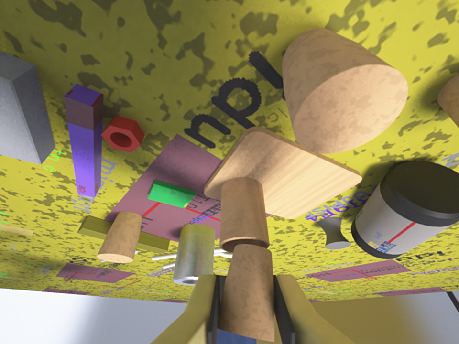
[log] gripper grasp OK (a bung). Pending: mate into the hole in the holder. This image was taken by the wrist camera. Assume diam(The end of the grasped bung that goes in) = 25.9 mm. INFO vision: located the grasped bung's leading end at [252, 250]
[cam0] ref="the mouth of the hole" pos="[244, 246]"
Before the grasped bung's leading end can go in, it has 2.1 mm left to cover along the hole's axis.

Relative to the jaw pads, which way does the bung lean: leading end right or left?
right
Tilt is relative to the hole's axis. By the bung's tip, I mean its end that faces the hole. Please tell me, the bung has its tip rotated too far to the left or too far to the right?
Too far to the right.
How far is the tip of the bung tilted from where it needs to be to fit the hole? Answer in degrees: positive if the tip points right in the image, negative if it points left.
+10°
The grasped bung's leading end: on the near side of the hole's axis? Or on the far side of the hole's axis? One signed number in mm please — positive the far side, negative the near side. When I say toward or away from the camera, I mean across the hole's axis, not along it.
0.7
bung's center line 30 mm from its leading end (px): [246, 313]
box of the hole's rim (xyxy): [222, 238, 267, 253]
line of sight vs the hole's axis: 72 deg
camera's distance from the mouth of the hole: 12.2 cm
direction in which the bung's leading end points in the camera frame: [0.18, -0.79, 0.59]
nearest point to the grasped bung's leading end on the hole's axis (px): [244, 250]
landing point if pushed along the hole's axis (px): [252, 246]
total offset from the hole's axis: 4.9 mm
